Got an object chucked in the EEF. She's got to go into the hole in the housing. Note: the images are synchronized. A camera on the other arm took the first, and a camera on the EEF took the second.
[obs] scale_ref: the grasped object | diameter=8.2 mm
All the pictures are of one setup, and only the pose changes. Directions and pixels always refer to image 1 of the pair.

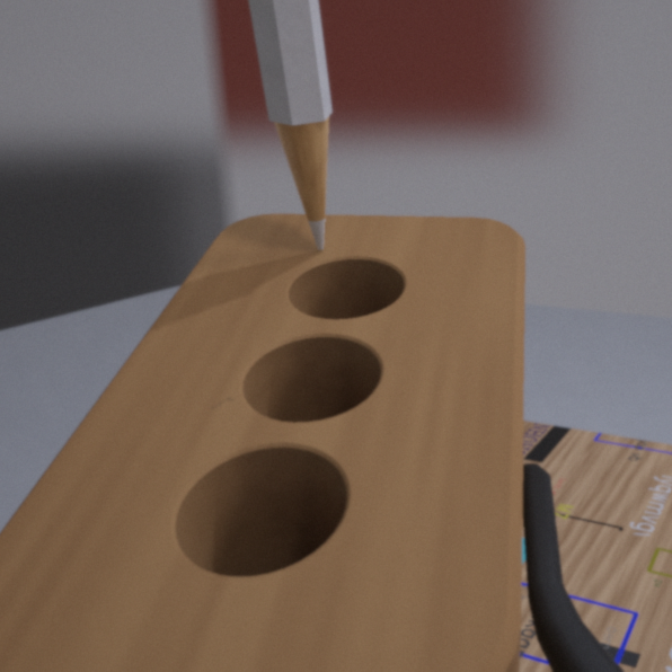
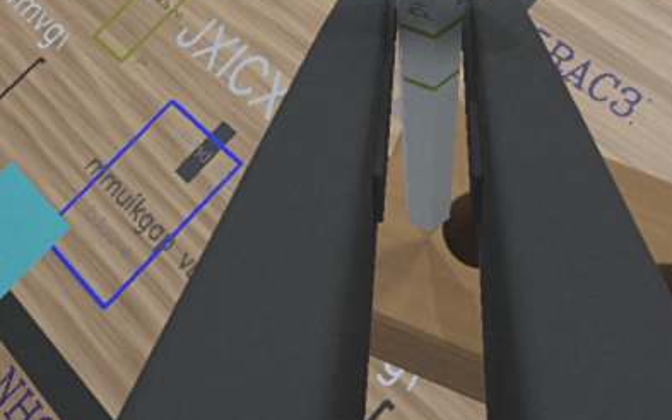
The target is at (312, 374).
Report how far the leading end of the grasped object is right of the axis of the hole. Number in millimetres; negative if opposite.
3.5

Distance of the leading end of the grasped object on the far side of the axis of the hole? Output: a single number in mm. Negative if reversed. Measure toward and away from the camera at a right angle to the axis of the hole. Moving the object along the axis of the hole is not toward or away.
27.9

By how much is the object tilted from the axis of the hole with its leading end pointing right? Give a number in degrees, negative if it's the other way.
0

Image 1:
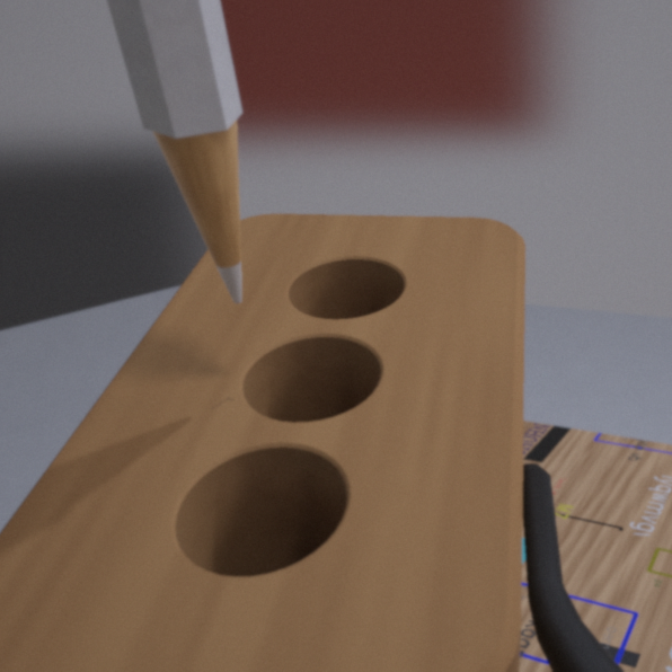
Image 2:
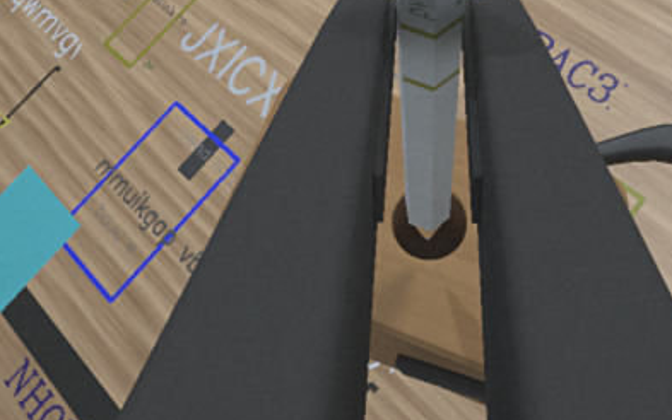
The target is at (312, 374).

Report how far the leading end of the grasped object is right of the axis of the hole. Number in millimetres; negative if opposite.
-5.9

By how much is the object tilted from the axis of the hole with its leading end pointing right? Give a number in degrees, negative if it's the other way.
0
